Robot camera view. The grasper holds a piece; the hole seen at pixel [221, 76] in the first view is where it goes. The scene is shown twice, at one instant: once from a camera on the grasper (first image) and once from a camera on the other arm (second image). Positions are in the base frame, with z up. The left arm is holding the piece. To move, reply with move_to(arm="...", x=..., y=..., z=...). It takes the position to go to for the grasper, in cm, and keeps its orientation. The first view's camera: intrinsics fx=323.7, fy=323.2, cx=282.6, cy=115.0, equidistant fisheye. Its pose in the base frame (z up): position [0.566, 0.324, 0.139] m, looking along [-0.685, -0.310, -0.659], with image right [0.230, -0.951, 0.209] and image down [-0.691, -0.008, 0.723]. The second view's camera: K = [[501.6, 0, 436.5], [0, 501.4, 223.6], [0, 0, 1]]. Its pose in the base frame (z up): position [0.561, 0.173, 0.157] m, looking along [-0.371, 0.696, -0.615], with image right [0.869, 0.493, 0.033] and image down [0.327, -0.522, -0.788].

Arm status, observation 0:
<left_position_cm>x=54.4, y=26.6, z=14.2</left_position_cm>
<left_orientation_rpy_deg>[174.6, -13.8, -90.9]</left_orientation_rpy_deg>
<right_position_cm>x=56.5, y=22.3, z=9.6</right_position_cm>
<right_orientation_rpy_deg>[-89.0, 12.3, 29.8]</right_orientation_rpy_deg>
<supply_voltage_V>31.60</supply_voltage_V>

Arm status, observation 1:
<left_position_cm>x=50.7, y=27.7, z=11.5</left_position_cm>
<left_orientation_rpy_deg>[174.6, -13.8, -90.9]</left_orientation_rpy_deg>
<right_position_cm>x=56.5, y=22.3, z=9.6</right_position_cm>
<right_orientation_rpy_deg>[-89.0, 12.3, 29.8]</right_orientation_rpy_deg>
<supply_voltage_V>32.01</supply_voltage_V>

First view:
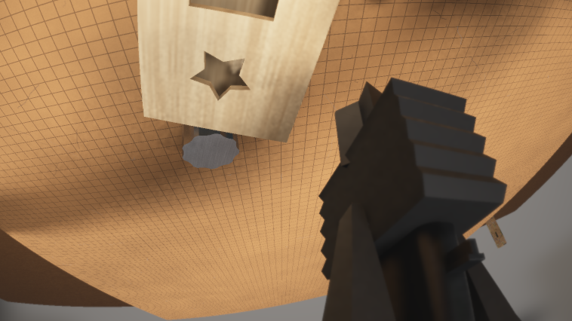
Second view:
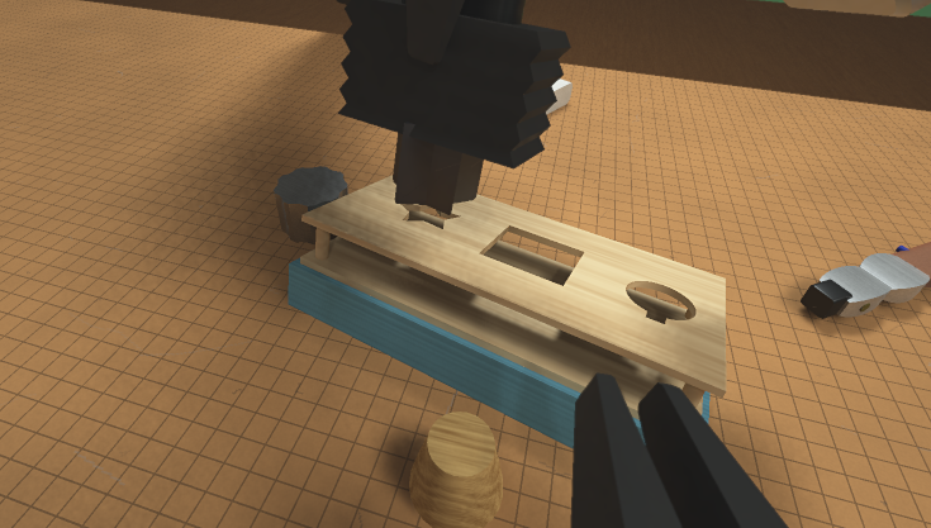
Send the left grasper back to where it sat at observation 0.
move_to(arm="left", x=54.4, y=26.6, z=14.2)
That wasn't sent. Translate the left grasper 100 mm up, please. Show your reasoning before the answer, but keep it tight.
Now at x=50.7, y=27.7, z=11.5
Move by x=0.0, y=0.0, z=10.0
x: 50.7 + 0.0 = 50.7
y: 27.7 + 0.0 = 27.7
z: 11.5 + 10.0 = 21.5
Answer: move_to(arm="left", x=50.7, y=27.7, z=21.5)
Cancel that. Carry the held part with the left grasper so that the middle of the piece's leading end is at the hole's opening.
move_to(arm="left", x=48.4, y=31.7, z=7.5)
